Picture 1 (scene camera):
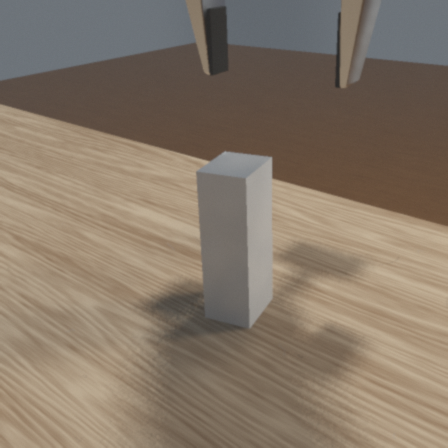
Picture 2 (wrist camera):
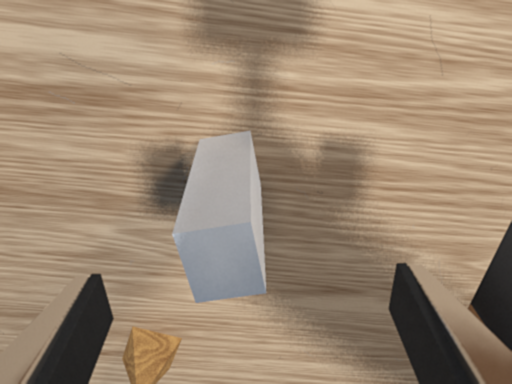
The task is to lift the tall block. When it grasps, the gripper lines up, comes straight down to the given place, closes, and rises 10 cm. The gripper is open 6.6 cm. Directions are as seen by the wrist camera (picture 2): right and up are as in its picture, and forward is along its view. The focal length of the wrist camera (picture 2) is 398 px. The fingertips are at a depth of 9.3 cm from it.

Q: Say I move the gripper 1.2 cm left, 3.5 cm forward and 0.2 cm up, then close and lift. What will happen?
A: The fingers miss it, and close on air.

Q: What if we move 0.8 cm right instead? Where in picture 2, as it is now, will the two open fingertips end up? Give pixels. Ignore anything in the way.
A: [141, 295] and [424, 285]

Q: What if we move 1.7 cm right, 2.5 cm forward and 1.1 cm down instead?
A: [195, 311] and [419, 303]

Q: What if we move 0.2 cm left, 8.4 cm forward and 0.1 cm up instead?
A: [173, 244] and [322, 239]

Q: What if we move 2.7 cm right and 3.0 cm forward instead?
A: [230, 270] and [445, 263]
